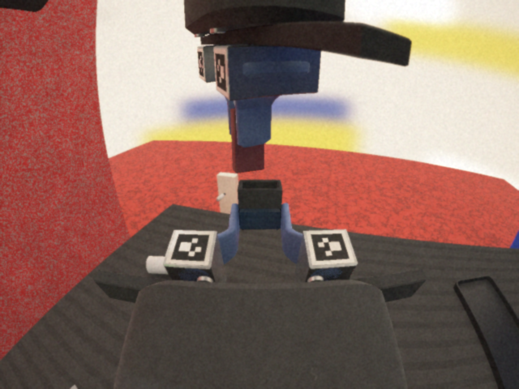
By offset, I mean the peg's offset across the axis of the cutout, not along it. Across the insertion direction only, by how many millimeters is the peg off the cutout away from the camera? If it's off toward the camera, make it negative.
+4.5 mm
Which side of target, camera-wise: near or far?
Far.
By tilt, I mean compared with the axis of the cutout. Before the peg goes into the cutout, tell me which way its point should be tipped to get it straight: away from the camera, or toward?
Away
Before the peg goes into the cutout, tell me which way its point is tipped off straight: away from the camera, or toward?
Toward
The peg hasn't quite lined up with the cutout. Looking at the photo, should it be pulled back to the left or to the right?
It should be pulled back to the right.
